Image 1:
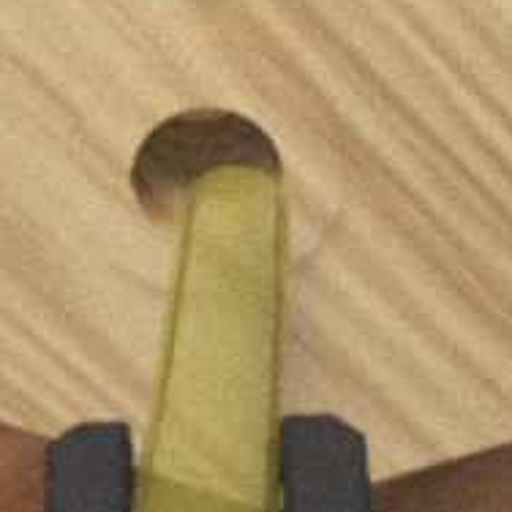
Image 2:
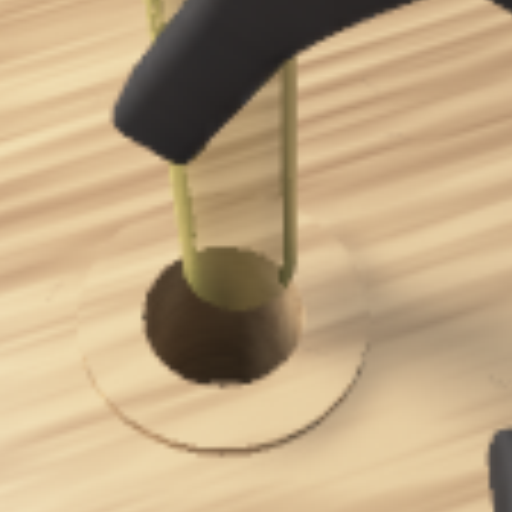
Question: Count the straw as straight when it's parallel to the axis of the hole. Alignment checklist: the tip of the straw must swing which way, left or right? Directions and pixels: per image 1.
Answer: left
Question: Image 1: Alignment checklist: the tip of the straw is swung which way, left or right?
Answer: right
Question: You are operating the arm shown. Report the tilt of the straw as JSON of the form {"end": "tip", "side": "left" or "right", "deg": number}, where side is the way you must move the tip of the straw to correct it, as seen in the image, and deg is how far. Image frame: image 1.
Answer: {"end": "tip", "side": "left", "deg": 5}
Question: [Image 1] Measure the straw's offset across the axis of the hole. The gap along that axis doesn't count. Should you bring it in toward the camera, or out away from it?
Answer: In toward the camera
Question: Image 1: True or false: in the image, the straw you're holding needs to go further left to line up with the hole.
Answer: True
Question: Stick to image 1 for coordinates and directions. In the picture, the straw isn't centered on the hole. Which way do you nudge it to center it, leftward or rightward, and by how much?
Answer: Leftward, 3 mm
